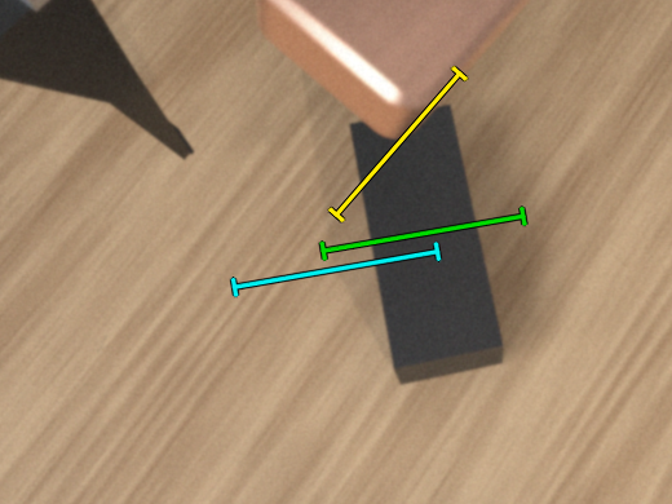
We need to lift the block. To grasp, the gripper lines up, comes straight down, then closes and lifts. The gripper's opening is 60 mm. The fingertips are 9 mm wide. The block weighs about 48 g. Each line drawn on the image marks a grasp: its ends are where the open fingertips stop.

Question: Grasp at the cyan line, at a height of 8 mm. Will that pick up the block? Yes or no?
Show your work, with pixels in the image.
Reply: Open fingertips: (234, 287) and (437, 251)
Way in: a finger hits the block at (435, 220).
Answer: No
